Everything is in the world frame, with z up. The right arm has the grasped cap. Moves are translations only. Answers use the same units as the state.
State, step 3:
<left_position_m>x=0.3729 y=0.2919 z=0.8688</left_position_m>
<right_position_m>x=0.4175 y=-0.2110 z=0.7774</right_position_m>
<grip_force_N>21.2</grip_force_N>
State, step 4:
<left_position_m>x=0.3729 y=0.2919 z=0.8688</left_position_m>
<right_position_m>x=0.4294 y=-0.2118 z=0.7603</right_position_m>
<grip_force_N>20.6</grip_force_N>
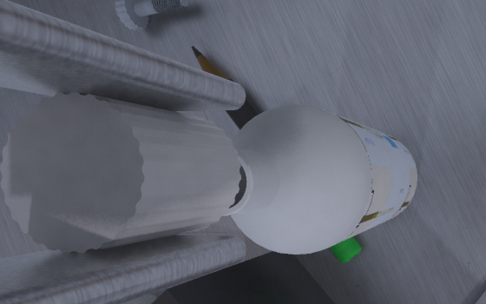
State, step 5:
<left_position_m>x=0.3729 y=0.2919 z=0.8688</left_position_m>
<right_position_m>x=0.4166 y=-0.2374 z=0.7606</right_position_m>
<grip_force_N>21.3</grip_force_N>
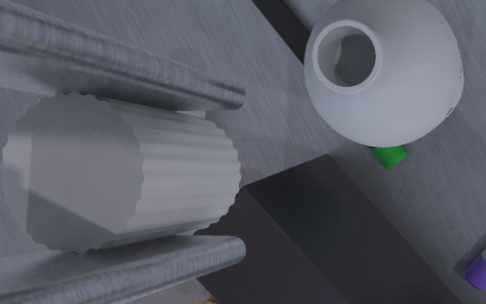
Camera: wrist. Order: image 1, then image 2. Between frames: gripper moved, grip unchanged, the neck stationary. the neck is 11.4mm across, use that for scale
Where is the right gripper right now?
x=0.4166 y=-0.2374 z=0.7606
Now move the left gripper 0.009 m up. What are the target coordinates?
x=0.3729 y=0.2919 z=0.8778
